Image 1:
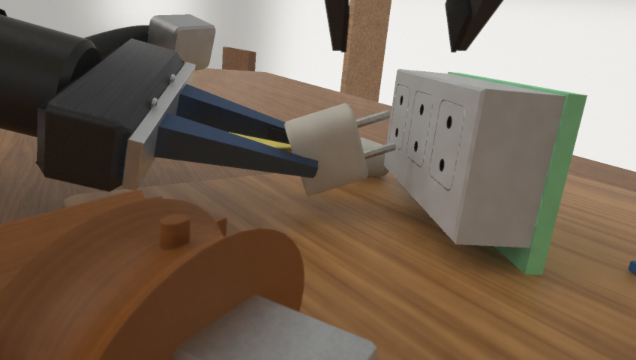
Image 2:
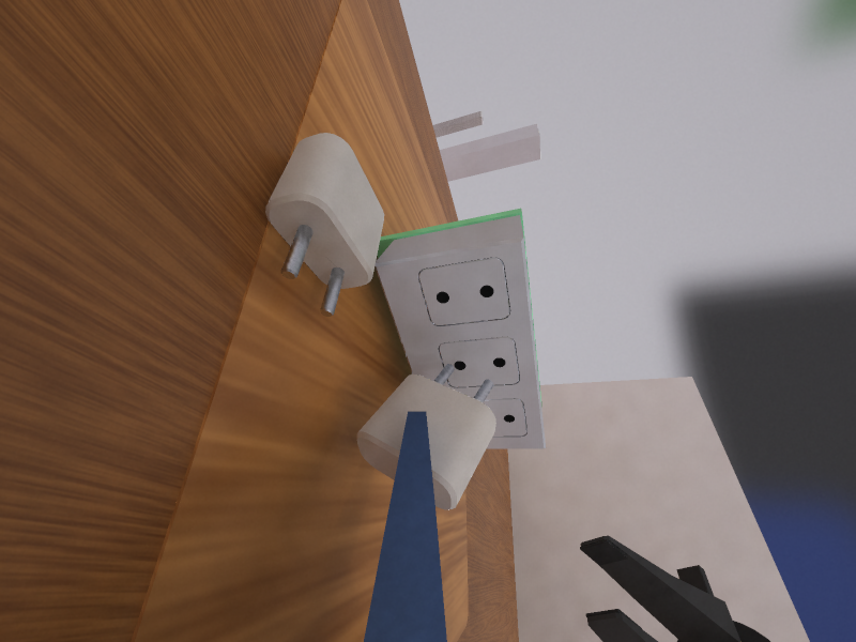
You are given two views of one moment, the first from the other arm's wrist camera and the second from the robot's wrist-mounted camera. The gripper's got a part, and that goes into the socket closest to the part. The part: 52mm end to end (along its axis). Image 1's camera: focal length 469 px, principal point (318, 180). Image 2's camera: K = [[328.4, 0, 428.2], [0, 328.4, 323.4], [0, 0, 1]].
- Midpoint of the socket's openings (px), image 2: (479, 364)

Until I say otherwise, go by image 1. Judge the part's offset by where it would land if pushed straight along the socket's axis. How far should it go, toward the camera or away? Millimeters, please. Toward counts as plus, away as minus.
+4.9 mm

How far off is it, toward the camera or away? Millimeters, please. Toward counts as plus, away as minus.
-4.9 mm
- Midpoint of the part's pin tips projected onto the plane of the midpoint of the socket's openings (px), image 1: (415, 132)

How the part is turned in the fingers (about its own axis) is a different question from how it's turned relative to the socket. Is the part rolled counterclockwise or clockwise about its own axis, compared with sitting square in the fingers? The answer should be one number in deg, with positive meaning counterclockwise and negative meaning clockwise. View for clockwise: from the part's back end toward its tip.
-2.2

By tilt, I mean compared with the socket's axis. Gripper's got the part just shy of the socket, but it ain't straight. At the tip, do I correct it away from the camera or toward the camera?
Away

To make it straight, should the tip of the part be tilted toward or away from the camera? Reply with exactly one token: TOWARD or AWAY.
AWAY
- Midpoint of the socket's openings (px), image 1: (418, 128)
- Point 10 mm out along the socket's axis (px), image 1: (399, 126)
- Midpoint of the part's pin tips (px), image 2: (469, 374)
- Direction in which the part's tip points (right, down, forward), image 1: [0.95, -0.30, 0.01]
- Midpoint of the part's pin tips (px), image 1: (392, 130)

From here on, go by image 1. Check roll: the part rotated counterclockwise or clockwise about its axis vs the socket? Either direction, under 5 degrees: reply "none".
Clockwise

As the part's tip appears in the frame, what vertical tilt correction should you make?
Tip tilted down
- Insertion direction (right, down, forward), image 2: [0.18, -0.53, 0.83]
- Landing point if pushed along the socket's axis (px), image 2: (471, 357)

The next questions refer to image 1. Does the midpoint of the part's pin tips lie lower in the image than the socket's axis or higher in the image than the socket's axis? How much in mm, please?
2.1 mm lower

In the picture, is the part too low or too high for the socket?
It's too low in the picture.
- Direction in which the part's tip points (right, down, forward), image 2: [0.53, -0.53, 0.66]
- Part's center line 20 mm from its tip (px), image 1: (355, 141)
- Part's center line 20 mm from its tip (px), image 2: (447, 405)

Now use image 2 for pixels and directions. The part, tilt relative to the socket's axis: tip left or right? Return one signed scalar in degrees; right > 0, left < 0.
+21.2

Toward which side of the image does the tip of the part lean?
Right
